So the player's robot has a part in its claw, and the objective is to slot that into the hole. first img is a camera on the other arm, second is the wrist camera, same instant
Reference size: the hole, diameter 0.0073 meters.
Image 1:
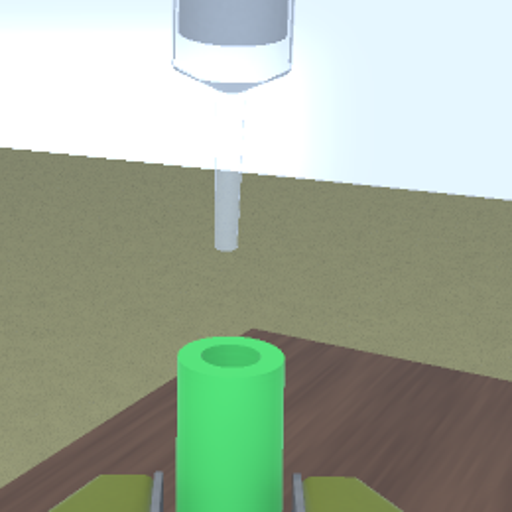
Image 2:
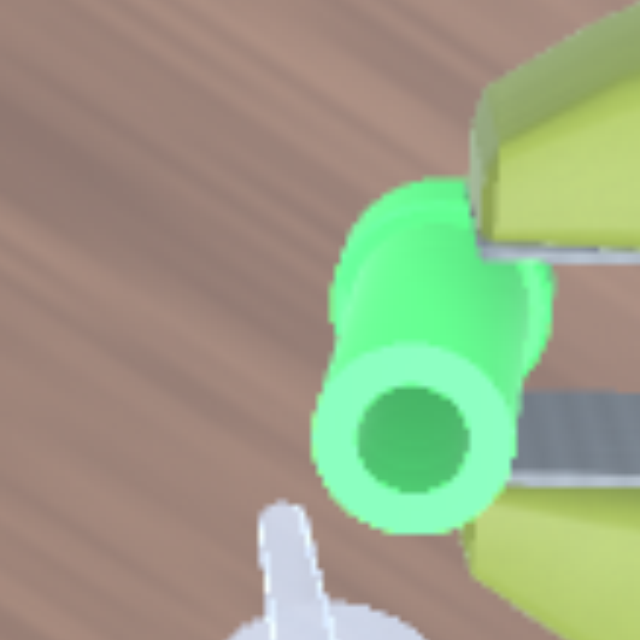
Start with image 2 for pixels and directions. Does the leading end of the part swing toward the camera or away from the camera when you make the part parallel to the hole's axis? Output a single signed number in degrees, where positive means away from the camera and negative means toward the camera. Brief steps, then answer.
Leading end at [282, 525]
10 mm back along its center line: [296, 605]
If it were straight, that would be at [258, 606]
The difference has a component of 9.3 px toward the camera
At about 16.62 px/mm, that's 9.3 / 16.62 = 0.6 mm
Its tail end leans asin(0.6 / 10) = 3° that way, so its leading end points away from the camera
So: -3

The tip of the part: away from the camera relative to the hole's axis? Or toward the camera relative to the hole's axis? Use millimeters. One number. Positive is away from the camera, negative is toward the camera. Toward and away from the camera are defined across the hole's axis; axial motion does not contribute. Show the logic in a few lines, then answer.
Image 2: leading end at [282, 525], hole at [412, 439]
Image 1: leading end at [225, 245], hole at [231, 355]
Let g be the gap along the axis, d the offset away from image 2's camera, and s the offset to the right in image 2
s ≈ -6.4 mm
In image 2 it looks 6.4 mm out along the axis: 0.42 g + 0.91 d + 0.04 s = 6.4
In image 1 it looks 13.2 mm out along the axis: 0.93 g + 0.06 d - 0.36 s = 13.2
Solving: g = 11.6 mm, d = 2.0 mm
So: 2.0

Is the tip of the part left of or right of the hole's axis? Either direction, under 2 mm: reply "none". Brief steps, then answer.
Leading end at [282, 525], hole at [412, 439]
Gap along the axis ≈ 11.6 mm
Pushed straight in, it lands at [307, 442]
Its miss has a component of 101.0 px left
Scale that way ≈ 15.67 px/mm
Offset = 101.0 / 15.67 = 6.4 mm
So: Left

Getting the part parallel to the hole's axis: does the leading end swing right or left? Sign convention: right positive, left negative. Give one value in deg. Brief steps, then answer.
Leading end at [282, 525]
10 mm back along its center line: [296, 605]
If it were straight, that would be at [258, 606]
The difference has a component of 36.8 px right
At about 17.82 px/mm, that's 36.8 / 17.82 = 2.1 mm
Its tail end leans asin(2.1 / 10) = 12° that way, so its leading end points left
So: 12
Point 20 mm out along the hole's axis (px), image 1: [233, 191]
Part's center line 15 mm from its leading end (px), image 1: [229, 135]
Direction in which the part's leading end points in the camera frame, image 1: [-0.02, 0.97, 0.25]
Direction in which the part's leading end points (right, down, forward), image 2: [-0.16, -0.14, 0.98]
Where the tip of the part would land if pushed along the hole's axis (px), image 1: [224, 335]

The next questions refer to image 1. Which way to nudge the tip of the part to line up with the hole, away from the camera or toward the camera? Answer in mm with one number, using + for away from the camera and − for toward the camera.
-6.7

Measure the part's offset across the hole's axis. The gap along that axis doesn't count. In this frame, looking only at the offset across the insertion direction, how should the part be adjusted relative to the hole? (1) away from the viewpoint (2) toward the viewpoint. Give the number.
2
